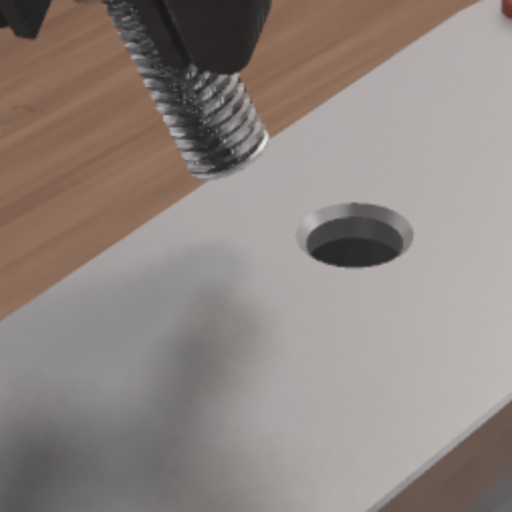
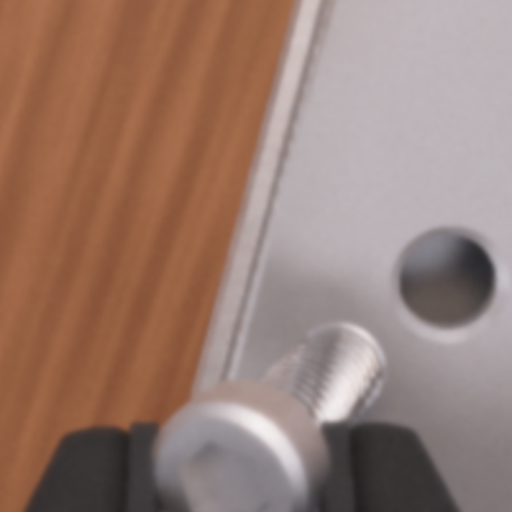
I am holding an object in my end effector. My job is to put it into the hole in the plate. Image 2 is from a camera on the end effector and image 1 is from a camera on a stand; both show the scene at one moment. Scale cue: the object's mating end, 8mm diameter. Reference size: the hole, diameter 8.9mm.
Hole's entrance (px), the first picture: x=354, y=234
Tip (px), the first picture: x=230, y=156
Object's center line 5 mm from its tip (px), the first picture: x=207, y=110
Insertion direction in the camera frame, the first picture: [0.05, 0.77, 0.64]
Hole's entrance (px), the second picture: x=449, y=284
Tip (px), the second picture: x=343, y=364
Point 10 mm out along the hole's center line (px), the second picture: x=464, y=310
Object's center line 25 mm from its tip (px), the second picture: x=228, y=481
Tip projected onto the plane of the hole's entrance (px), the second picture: x=337, y=338
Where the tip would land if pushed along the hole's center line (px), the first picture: x=232, y=239

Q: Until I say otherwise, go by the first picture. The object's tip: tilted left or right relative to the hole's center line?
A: Right

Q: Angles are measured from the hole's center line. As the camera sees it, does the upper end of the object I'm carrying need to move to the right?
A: Yes

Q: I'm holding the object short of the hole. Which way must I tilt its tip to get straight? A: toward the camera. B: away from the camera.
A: B

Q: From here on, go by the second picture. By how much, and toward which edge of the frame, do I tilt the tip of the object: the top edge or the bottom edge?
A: 6° toward the bottom edge

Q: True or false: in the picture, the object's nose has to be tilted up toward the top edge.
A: False
